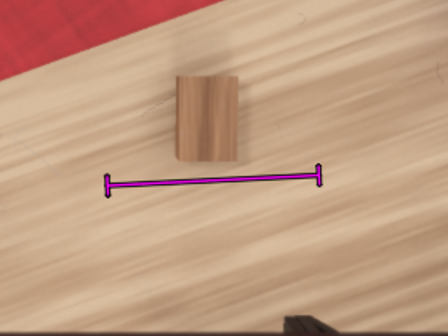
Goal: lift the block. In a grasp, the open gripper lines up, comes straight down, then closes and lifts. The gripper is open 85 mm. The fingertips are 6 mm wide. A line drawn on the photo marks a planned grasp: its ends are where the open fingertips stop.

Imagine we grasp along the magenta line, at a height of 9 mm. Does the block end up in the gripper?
No.
